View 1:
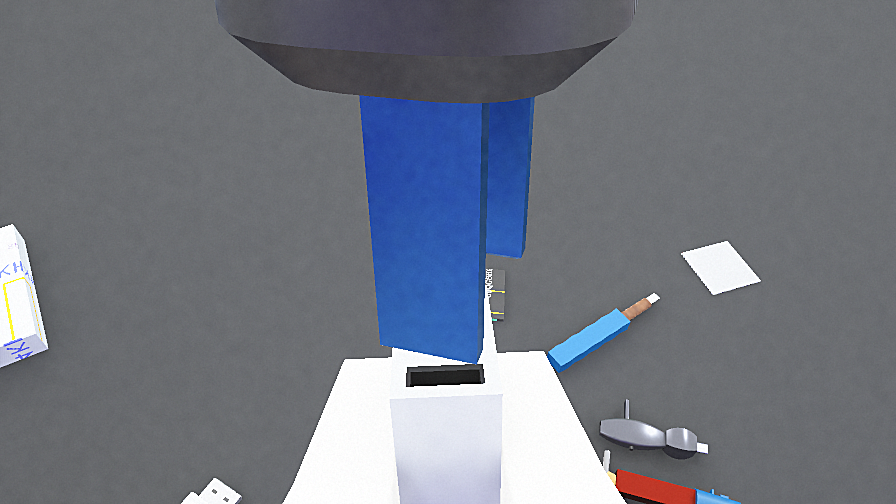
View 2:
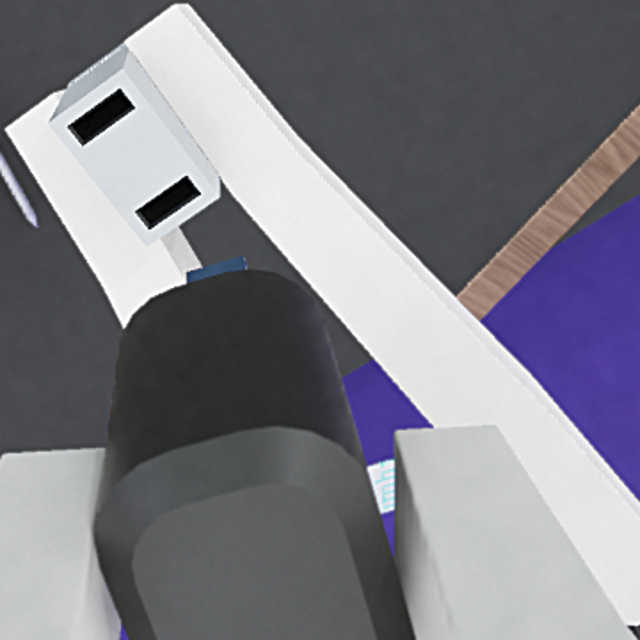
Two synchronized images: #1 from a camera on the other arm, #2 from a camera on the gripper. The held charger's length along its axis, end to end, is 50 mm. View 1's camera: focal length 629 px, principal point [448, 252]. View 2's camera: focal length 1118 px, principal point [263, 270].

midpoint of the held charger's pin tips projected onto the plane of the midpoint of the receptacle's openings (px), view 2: [229, 264]
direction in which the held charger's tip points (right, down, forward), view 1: [0.01, 0.86, 0.52]
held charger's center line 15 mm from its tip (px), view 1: [460, 85]

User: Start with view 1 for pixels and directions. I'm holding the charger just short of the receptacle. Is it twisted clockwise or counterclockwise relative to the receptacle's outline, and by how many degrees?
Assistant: Clockwise, 20 degrees.
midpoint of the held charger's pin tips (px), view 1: [460, 295]

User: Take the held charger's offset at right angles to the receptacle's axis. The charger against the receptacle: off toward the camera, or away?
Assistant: toward the camera
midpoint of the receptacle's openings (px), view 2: [135, 160]

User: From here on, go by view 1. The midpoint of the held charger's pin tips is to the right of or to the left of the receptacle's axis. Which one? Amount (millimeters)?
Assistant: right, 1.6 mm

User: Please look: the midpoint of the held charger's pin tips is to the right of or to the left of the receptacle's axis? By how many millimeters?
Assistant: right, 1.6 mm
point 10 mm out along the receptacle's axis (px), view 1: [440, 255]

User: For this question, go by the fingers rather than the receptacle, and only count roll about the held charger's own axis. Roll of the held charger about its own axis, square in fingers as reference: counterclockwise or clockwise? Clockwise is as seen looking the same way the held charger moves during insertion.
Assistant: counterclockwise

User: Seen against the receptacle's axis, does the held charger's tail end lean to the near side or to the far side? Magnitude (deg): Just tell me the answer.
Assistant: 0°

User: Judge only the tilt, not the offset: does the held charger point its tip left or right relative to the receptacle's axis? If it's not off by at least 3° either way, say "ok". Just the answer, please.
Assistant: ok

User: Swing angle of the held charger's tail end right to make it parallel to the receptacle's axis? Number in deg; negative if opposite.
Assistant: -1
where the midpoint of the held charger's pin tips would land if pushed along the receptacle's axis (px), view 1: [464, 460]
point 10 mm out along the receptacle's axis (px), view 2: [129, 186]
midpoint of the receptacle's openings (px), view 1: [443, 335]
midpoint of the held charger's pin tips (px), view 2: [232, 321]
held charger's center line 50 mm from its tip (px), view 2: [265, 629]

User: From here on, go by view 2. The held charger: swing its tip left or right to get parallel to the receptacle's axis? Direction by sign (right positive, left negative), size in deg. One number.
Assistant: 1
